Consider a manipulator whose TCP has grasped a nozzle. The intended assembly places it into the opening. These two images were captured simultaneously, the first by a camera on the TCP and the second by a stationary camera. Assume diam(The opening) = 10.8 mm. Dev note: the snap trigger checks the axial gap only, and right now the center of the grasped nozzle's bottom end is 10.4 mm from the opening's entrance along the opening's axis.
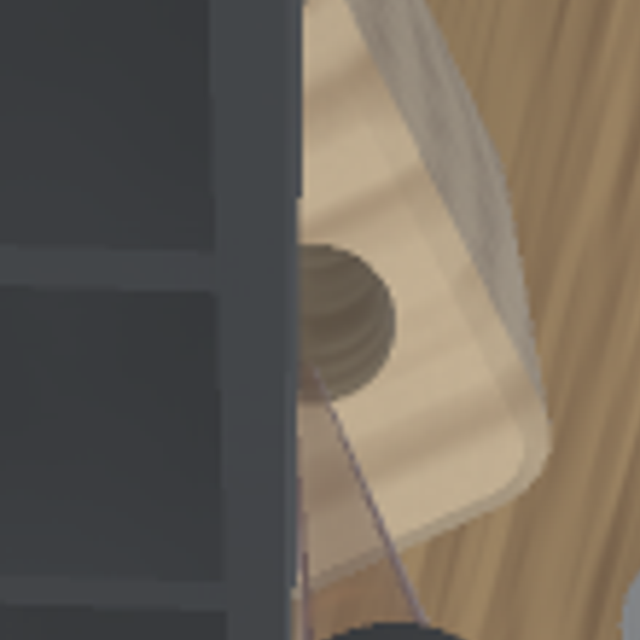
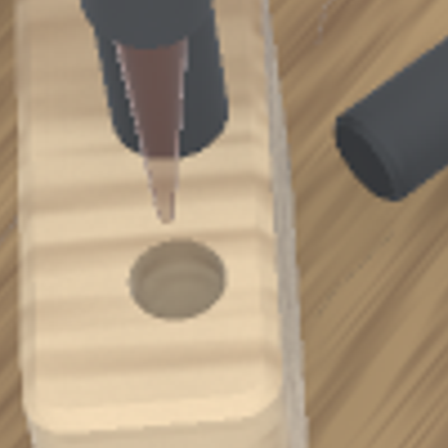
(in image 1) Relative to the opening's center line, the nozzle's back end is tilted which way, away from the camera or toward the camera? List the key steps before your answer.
Leading end at (304, 375)
30 mm back along its center line: (358, 612)
If it were straight, that would be at (309, 589)
The difference has a component of 25.3 px away from the camera
At about 16.87 px/mm, that's 25.3 / 16.87 = 1.5 mm
Its back end leans asin(1.5 / 30) = 3° that way, so its leading end points toward the camera
So: away
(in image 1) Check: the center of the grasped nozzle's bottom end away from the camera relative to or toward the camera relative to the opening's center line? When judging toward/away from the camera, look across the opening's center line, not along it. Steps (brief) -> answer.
Image 1: leading end at (304, 375), opening at (312, 324)
Image 2: leading end at (166, 217), opening at (177, 279)
Let g be the gap along the axis, d the offset away from image 1's camera, and s the offset to the right in image 1
s ≈ -0.6 mm
In image 1 it looks 3.0 mm out along the axis: 0.36 g + 0.93 d = 3.0
In image 2 it looks 6.8 mm out along the axis: 0.58 g - 0.7 d - 0.43 s = 6.8
Solving: g = 10.3 mm, d = -0.8 mm
So: toward
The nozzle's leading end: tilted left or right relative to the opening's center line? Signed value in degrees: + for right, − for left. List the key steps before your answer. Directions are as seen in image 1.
Leading end at (304, 375)
30 mm back along its center line: (358, 612)
If it were straight, that would be at (309, 589)
The difference has a component of 49.0 px right
At about 18.59 px/mm, that's 49.0 / 18.59 = 2.6 mm
Its back end leans asin(2.6 / 30) = 5° that way, so its leading end points left
So: -5
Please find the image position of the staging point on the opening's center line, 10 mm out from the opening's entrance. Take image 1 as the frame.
(313, 385)
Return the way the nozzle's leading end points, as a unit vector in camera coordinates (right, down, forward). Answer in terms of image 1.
[-0.09, -0.59, 0.80]
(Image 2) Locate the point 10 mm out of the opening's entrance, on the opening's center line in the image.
(168, 227)
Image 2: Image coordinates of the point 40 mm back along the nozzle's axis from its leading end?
(148, 10)
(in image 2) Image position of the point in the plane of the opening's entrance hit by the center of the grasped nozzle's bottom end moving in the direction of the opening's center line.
(176, 272)
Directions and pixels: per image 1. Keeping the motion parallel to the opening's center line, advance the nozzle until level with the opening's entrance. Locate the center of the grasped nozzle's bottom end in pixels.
(302, 312)
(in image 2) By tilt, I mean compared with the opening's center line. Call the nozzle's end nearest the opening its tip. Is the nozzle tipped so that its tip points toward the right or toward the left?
Its tip points toward the left.
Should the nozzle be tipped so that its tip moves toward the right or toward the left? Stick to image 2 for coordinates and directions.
Its tip should move toward the right.
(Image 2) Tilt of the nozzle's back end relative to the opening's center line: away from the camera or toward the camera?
toward
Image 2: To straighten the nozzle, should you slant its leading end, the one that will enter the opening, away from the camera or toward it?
toward
